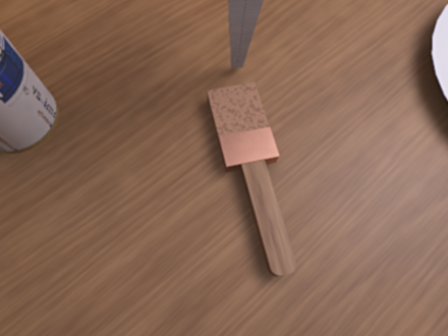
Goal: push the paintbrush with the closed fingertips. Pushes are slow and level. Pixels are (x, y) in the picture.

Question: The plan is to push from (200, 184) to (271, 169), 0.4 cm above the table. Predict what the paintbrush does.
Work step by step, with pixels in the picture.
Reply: In the picture, it goes mostly right.
The center of mass is at (250, 158).
The push's line passes below the center of mass.
Pushing right, below the center of mass, turns it counterclockwise.
Answer: It slides, and turns counterclockwise by about 20° (seen from above).
